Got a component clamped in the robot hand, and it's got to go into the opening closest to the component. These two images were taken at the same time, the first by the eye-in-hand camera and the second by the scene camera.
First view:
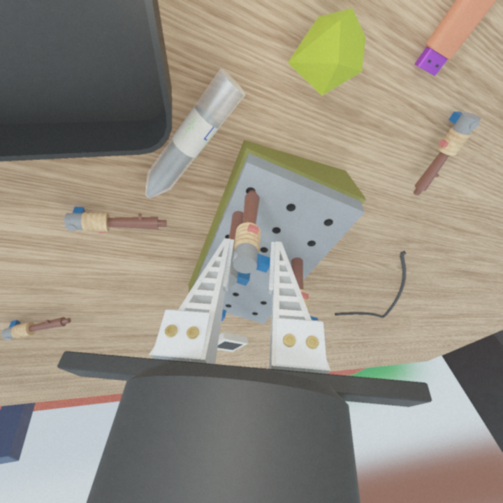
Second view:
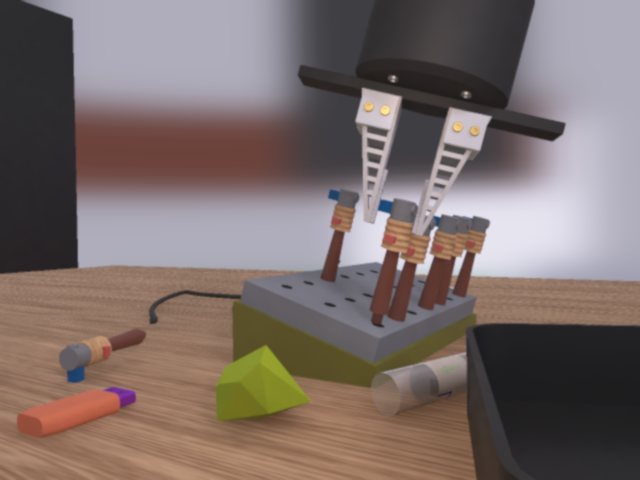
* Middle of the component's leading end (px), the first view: (252, 193)
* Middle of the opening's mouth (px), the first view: (250, 191)
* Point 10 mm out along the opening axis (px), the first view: (249, 200)
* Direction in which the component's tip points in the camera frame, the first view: [0.06, -0.70, 0.71]
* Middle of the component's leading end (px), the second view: (376, 322)
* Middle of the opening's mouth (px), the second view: (378, 324)
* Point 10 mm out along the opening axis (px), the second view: (383, 306)
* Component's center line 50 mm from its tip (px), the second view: (398, 227)
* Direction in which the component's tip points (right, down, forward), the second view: [-0.21, 0.96, 0.16]
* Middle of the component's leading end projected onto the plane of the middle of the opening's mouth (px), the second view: (375, 323)
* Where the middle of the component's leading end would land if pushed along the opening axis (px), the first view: (252, 193)
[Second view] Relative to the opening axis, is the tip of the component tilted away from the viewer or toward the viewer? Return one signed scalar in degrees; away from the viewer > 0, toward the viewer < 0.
0.5
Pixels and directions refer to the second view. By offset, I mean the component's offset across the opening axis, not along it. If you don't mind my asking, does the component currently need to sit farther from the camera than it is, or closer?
closer
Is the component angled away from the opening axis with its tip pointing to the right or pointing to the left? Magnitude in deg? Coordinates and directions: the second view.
Right, 1.3 degrees
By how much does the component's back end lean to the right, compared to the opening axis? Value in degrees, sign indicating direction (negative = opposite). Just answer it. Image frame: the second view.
-1.3
